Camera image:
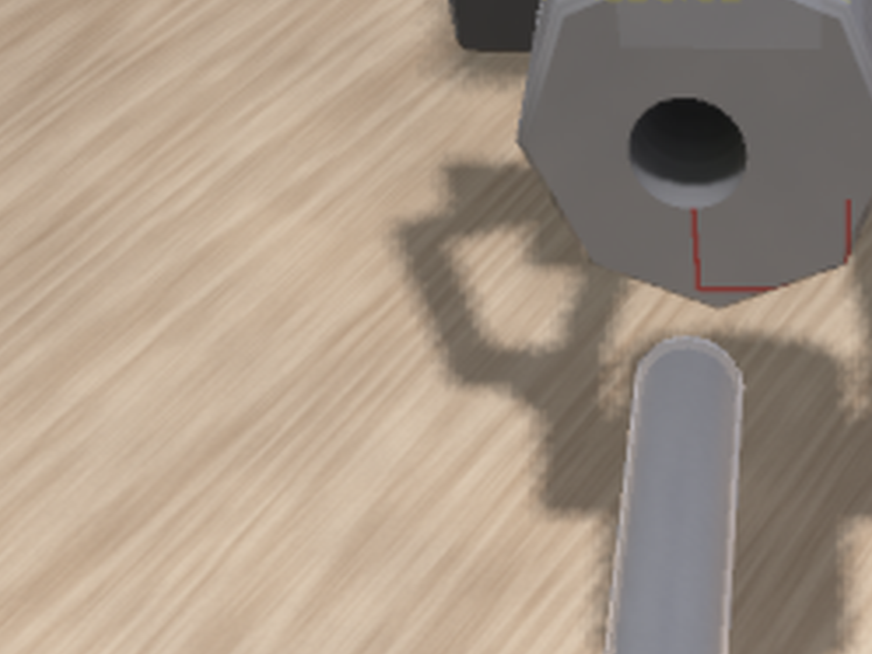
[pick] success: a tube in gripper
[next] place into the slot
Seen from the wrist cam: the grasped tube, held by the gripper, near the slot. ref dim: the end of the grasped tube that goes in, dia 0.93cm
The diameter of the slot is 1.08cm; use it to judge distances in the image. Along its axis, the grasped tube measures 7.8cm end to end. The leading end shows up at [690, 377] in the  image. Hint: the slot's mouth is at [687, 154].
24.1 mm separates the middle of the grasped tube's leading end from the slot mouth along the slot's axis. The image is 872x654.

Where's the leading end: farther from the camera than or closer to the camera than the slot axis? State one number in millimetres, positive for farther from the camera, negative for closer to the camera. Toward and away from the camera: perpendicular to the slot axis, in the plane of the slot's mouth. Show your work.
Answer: Leading end at [690, 377], slot at [687, 154]
Gap along the axis ≈ 24.1 mm
Pushed straight in, it lands at [701, 212]
Its miss has a component of 55.9 px farther from the camera
Scale that way ≈ 9.94 px/mm
Offset = 55.9 / 9.94 = 5.6 mm
Final answer: +5.6
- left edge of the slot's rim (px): [628, 146]
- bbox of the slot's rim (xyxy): [628, 97, 746, 208]
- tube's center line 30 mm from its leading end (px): [668, 629]
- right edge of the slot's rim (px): [746, 162]
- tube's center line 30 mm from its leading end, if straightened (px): [672, 629]
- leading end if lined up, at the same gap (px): [674, 319]
